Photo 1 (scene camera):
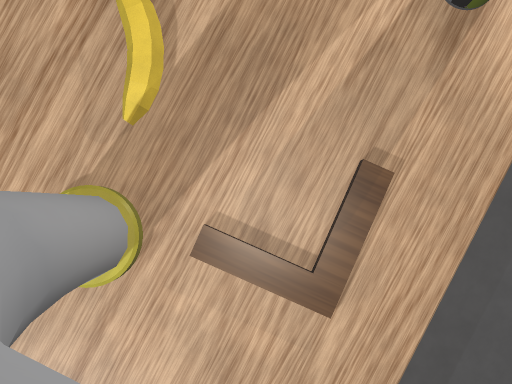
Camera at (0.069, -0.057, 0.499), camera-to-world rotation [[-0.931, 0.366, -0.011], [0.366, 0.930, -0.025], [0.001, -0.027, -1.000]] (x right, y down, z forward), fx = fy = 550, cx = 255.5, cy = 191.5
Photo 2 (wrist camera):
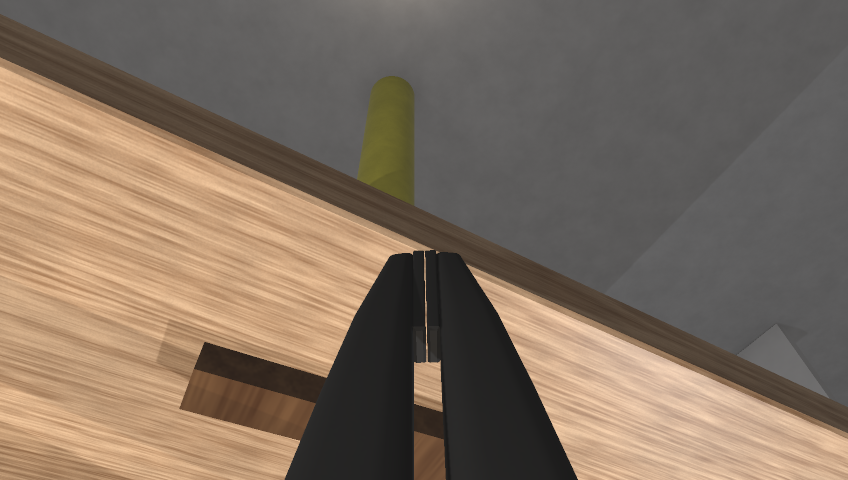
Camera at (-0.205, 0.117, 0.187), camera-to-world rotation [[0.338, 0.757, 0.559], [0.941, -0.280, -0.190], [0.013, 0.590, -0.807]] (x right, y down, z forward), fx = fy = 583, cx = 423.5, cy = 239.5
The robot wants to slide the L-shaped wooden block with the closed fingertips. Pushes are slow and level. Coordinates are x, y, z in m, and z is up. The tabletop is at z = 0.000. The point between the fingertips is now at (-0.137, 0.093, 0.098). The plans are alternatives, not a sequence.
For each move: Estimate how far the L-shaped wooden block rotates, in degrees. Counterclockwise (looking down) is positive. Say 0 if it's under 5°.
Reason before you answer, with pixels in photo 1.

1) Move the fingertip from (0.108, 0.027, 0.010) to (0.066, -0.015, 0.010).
Center of mass: (305, 249)
Path: (248, 311) to (276, 249)
Looking along the push, its line passes 0.024 m left of the center of mass.
Pushing on the left turns it clockwise.
Answer: -15

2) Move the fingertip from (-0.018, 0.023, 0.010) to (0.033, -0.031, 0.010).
Center of mass: (305, 249)
Path: (379, 255) to (303, 219)
Looking along the push, its line passes 0.023 m right of the center of mass.
Pushing on the right turns it counterclockwise.
Answer: 28

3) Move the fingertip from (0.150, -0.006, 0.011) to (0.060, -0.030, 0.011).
Center of mass: (305, 249)
Path: (191, 294) to (275, 231)
Looking along the push, its line passes 0.028 m left of the center of mass.
Pushing on the left turns it clockwise.
Answer: -27
